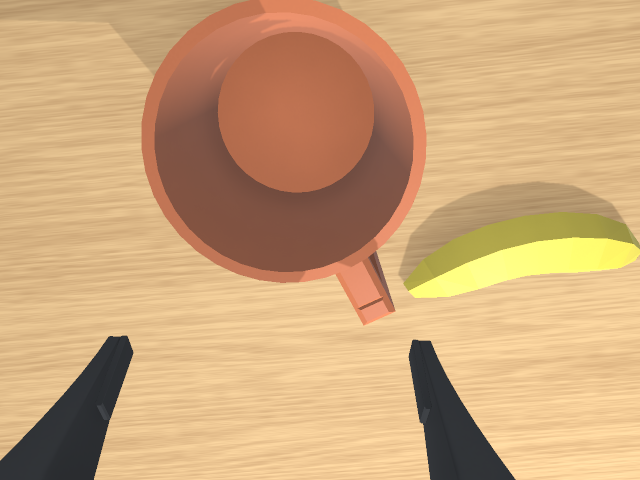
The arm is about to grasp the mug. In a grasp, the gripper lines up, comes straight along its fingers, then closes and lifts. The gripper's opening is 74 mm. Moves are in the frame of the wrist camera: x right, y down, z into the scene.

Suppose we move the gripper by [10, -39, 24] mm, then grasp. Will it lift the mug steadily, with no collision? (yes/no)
no

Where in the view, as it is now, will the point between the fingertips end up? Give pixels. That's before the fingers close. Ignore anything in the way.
[312, 206]

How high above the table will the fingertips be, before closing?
79 mm
